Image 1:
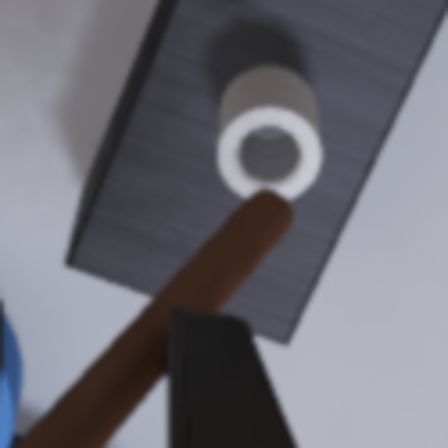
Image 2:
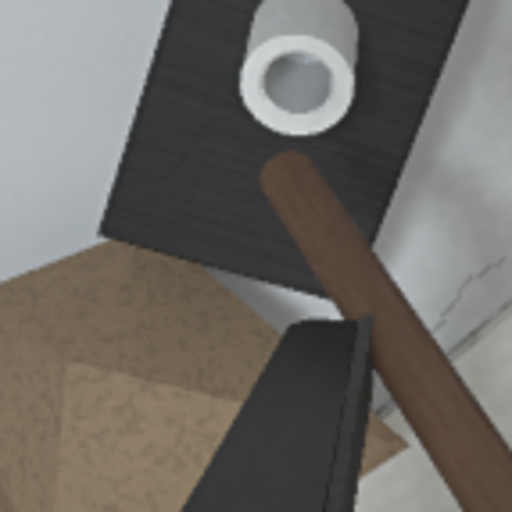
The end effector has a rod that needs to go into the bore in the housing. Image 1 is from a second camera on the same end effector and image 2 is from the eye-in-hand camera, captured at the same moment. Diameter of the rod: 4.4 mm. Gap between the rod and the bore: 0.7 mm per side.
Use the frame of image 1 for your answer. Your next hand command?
Swing the rod's tail end 20° right, pivoting on its leading end. Move the rod 1.0 mm away from the camera. Then guide it straight in.
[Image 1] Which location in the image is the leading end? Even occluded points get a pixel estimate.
[268, 212]
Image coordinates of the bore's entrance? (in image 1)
[269, 155]
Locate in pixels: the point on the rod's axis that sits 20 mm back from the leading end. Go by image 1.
[177, 315]
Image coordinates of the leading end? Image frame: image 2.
[287, 176]
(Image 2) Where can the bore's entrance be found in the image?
[297, 85]
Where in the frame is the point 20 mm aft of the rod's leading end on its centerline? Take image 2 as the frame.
[370, 301]
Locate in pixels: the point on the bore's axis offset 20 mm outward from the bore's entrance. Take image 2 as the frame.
[280, 196]
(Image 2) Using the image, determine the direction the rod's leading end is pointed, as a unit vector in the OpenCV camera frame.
[-0.44, -0.44, 0.78]
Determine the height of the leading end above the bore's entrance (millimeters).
14.8
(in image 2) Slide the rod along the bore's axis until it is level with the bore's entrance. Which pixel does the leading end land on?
[299, 96]
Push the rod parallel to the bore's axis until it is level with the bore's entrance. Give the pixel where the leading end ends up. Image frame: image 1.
[268, 145]
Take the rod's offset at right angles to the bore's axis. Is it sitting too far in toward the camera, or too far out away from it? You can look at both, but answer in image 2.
Too far out away from it
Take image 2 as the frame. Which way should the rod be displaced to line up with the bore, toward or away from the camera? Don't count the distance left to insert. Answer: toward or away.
toward
